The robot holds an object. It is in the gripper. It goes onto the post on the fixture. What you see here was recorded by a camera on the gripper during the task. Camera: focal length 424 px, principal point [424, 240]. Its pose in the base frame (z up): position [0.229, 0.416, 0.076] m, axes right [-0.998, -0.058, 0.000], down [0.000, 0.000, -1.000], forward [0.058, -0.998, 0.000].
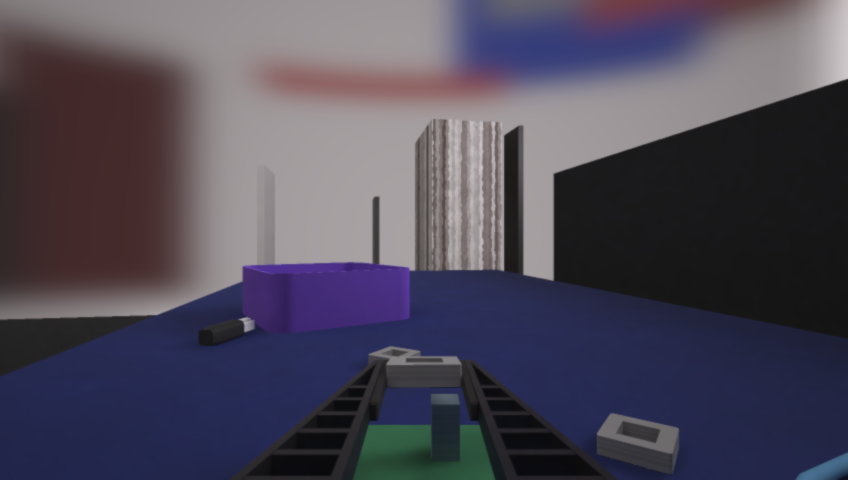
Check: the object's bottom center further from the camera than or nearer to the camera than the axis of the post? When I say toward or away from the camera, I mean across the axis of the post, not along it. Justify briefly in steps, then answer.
Bottom at [424, 381], post at [444, 398]
Gap along the axis ≈ 6.6 mm
Pushed straight on, it lands at [424, 401]
Its miss has a component of 2.9 px nearer to the camera
Scale that way ≈ 1.12 px/mm
Offset = 2.9 / 1.12 = 2.6 mm
Answer: nearer
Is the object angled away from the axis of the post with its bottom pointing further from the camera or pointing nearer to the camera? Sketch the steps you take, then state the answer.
Bottom at [424, 381]
10 mm back along its center line: [423, 351]
If it were straight, that would be at [424, 351]
The difference has a component of 1.3 px further from the camera
At about 0.79 px/mm, that's 1.3 / 0.79 = 1.6 mm
Its top leans asin(1.6 / 10) = 9° that way, so its bottom points nearer to the camera
Answer: nearer
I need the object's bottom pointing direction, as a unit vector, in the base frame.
[-0.01, 0.16, -0.99]
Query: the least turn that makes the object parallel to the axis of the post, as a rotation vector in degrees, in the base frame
[-9, -1, 0]
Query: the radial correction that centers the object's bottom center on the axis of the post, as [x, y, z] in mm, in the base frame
[-6.9, -2.8, 0.0]
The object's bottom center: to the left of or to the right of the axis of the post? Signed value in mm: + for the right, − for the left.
-7.0
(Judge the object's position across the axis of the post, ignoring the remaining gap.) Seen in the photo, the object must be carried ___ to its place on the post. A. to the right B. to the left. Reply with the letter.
A
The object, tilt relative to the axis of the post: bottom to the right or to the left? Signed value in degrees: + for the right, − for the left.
1
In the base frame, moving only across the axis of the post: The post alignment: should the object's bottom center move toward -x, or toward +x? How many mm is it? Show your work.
Move to the right ≈ 7.0 mm, along [-1.00, -0.03, 0.00]
Move further from the camera ≈ 2.6 mm, along [0.03, -1.00, 0.00]
x: 7.0 × -1.0 + 2.6 × 0.03 = -6.9 mm
Answer: -x, 6.9 mm
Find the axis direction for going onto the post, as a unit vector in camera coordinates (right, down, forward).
[0.00, 1.00, 0.00]
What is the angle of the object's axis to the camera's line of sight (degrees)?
81 degrees
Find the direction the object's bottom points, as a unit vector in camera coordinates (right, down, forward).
[0.01, 0.99, -0.16]
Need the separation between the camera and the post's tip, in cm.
15.4 cm
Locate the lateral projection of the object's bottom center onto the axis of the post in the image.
[444, 379]
